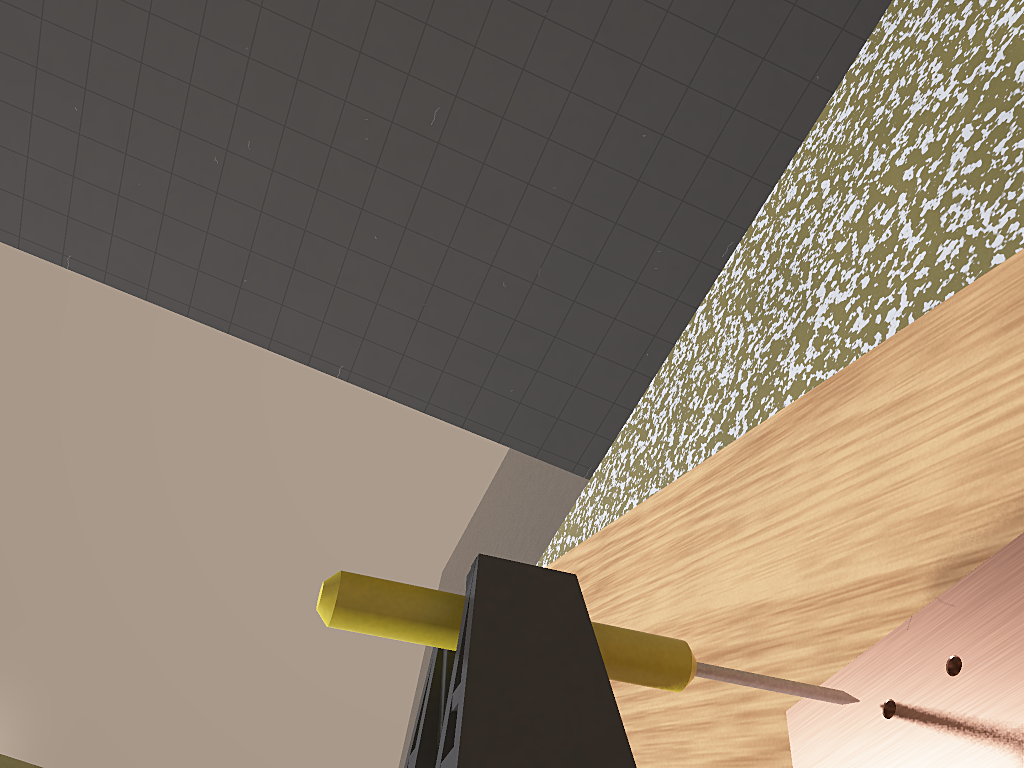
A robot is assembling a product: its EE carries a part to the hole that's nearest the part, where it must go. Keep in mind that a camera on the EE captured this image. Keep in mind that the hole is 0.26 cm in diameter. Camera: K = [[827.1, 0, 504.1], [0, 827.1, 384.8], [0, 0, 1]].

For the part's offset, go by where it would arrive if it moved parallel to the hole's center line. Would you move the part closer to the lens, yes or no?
Yes

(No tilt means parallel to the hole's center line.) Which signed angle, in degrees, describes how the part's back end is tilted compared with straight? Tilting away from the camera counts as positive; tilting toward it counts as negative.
-4.1°

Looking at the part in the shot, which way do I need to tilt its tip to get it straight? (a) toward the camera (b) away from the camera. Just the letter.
a

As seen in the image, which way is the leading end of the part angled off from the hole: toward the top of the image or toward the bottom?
top
